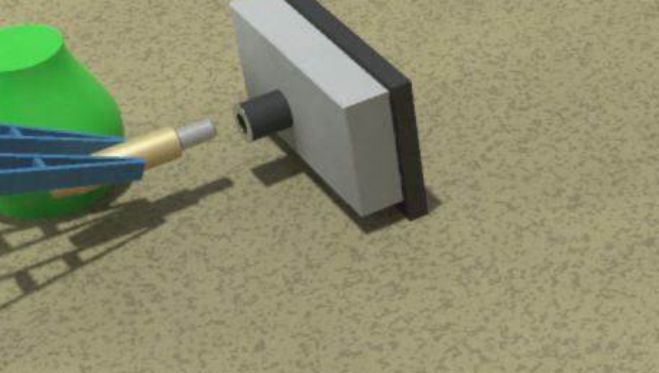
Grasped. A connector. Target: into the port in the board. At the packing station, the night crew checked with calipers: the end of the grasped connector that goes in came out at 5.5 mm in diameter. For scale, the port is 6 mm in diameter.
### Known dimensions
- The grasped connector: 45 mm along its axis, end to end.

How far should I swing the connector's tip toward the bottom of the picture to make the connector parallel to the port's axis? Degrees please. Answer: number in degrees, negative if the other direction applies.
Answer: 0

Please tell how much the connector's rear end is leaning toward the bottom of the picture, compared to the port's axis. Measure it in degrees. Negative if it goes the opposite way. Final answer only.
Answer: 0

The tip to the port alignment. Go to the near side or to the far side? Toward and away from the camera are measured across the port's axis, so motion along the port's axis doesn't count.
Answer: near side

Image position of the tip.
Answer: (213, 127)

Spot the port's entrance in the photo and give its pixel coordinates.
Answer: (242, 123)

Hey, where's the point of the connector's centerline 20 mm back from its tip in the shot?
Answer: (142, 153)

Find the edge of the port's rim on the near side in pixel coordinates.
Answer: (245, 122)

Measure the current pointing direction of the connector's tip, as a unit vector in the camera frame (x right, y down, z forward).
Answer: [0.82, -0.36, 0.44]

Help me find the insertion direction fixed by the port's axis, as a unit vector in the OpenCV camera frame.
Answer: [0.83, -0.36, 0.43]

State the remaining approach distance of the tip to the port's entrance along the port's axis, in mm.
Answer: 7 mm

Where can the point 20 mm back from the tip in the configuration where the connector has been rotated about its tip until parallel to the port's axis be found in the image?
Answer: (141, 153)

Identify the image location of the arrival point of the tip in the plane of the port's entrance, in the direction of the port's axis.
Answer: (237, 119)
